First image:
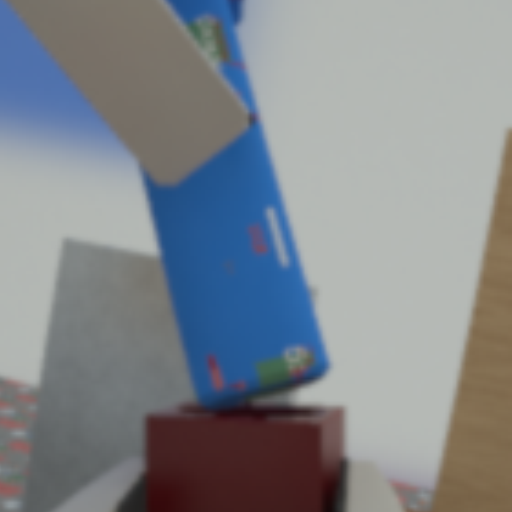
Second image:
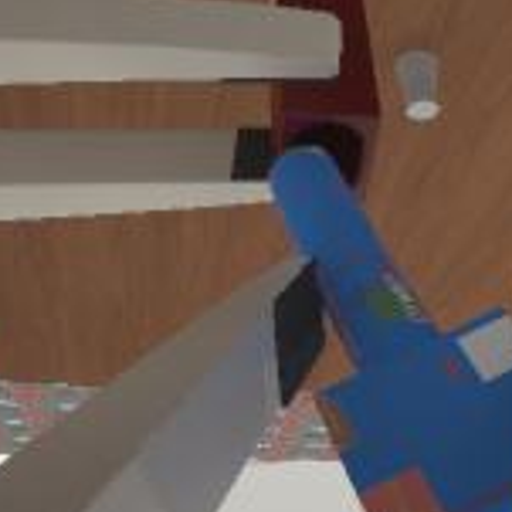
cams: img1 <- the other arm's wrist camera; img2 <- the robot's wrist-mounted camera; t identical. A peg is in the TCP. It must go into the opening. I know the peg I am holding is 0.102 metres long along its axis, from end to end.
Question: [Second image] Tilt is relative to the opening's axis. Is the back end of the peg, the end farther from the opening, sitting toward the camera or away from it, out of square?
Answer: Toward the camera

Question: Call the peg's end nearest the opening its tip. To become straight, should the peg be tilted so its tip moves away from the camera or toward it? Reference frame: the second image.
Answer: It should be tilted so its tip moves toward the camera.

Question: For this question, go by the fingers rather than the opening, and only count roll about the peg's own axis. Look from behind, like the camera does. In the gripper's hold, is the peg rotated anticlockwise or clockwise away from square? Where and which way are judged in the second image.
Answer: It's rotated anticlockwise by 11 degrees.

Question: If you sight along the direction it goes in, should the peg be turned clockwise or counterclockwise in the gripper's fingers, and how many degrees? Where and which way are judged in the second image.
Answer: Clockwise, 11 degrees

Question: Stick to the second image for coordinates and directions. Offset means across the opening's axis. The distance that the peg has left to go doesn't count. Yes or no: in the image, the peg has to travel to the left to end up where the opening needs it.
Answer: No

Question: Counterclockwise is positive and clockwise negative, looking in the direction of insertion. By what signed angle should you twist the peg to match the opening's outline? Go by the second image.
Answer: -20°

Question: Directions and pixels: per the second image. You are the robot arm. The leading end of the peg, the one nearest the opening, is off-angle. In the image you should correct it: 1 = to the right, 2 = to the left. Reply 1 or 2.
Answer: 1

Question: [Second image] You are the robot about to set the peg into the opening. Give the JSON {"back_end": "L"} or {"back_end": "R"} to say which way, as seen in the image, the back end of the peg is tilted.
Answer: {"back_end": "R"}

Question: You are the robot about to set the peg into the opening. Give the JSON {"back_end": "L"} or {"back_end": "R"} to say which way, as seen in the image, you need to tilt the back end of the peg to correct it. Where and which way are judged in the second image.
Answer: {"back_end": "L"}

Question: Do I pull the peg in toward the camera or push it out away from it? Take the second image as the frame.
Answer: Pull it in toward the camera, 3 mm.

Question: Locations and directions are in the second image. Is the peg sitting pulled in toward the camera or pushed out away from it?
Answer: Pushed out away from the camera, 3 mm.

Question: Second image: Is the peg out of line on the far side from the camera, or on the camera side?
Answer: On the far side from the camera, 3 mm.
